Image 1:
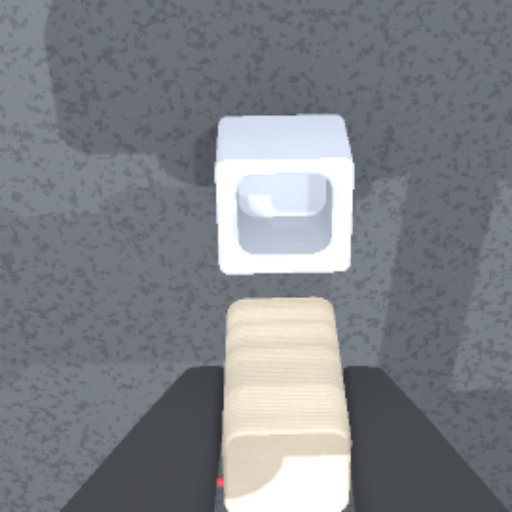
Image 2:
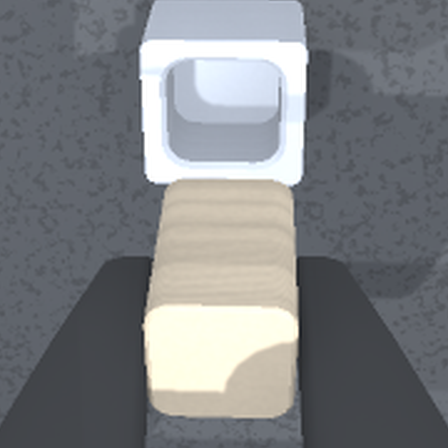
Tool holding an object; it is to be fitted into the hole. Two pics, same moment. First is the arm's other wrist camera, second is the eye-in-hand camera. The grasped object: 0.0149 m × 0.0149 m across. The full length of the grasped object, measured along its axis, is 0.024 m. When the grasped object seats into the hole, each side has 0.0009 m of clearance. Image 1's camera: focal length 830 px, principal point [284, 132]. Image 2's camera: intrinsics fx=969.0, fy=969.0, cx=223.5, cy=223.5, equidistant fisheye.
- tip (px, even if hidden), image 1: [280, 337]
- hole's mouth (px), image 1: [284, 218]
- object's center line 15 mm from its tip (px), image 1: [284, 418]
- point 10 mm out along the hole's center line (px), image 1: [287, 252]
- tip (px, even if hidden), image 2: [228, 230]
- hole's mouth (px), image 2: [223, 115]
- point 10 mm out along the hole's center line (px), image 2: [220, 149]
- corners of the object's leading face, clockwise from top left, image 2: [167, 179], [289, 181], [285, 278], [171, 276]
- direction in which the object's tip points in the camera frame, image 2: [0.04, -0.56, 0.83]
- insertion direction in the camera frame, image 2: [0.04, -0.56, 0.83]
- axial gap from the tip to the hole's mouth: 30.0 mm
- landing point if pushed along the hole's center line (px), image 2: [235, 113]
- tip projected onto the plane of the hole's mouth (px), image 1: [275, 220]
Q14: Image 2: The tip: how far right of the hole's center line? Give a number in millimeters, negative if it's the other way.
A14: 1.7
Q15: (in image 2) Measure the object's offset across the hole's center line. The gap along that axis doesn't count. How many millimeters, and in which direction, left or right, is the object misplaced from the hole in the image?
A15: 1.7 mm, right
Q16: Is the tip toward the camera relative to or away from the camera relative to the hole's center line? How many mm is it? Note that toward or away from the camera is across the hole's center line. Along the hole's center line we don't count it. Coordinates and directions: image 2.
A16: 0.5 mm toward
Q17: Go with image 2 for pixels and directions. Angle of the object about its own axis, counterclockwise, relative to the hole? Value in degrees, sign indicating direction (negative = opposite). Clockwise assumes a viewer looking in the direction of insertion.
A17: 0
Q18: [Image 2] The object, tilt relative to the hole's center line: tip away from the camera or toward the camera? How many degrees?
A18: 0°
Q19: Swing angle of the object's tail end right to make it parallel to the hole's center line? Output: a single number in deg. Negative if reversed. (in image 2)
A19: 0
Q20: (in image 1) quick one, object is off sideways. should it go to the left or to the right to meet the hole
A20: to the right
